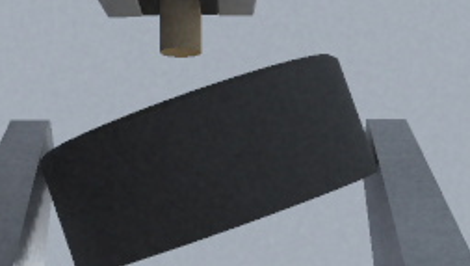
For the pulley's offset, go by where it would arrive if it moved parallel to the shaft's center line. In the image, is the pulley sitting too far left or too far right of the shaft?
Right
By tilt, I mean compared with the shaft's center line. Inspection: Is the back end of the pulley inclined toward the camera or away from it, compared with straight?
The back end is inclined 5° away from the camera.
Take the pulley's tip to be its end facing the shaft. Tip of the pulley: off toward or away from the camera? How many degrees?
Toward, 5°
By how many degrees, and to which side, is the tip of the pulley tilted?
19° to the left
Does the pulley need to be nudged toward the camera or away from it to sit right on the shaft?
Toward it
